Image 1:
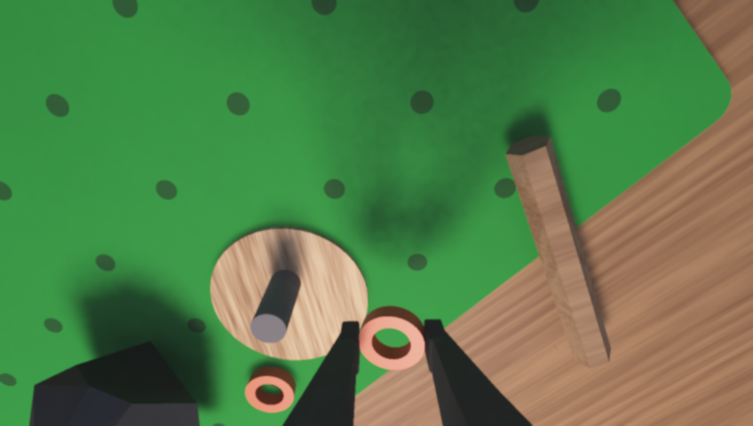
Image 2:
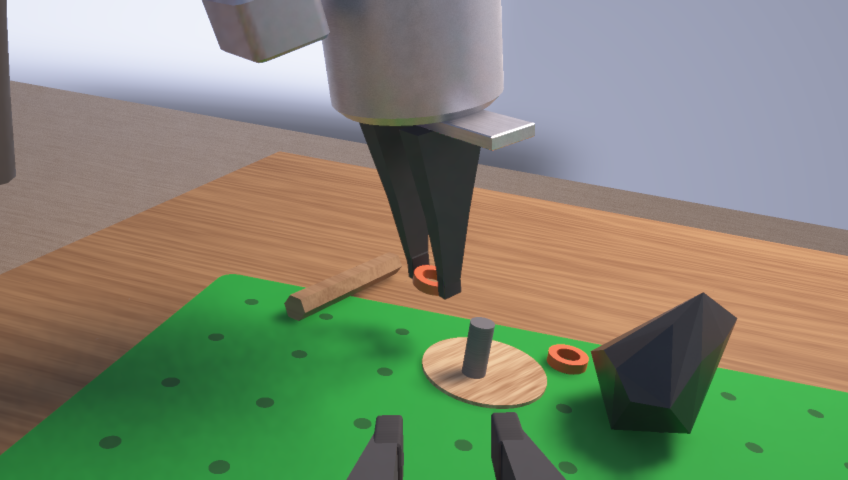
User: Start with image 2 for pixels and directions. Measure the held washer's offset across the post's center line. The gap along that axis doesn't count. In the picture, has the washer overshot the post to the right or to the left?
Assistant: It has overshot to the left.

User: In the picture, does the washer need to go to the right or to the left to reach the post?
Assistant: It needs to go to the right.

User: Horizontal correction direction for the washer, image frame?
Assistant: right

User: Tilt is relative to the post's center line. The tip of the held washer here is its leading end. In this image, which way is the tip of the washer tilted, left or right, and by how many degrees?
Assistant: Left, 5 degrees

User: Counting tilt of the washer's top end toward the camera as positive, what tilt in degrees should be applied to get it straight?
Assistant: -6°

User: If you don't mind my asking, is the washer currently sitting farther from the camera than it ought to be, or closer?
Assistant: farther
